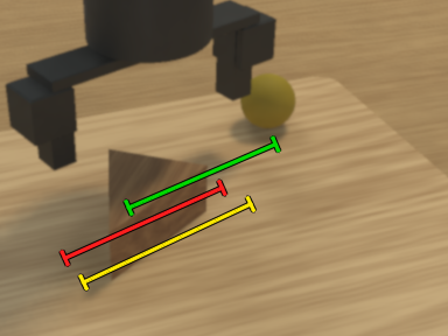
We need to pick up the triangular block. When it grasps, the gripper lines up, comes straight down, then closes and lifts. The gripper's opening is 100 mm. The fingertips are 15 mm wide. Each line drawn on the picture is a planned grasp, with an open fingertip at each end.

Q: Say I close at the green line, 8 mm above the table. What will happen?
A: A finger hits the triangular block on the way in.
